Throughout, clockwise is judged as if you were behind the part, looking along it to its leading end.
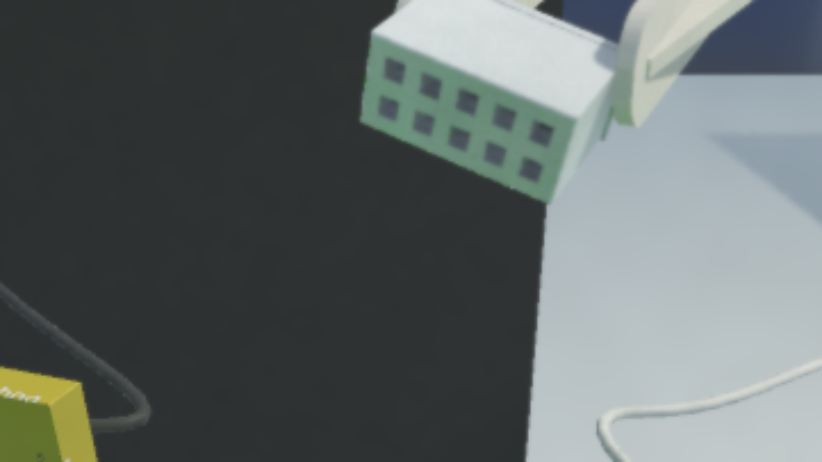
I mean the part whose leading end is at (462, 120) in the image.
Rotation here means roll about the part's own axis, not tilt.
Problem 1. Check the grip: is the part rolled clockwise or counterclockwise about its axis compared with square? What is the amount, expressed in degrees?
15° counterclockwise
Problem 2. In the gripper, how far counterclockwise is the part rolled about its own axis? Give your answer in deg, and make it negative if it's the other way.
15
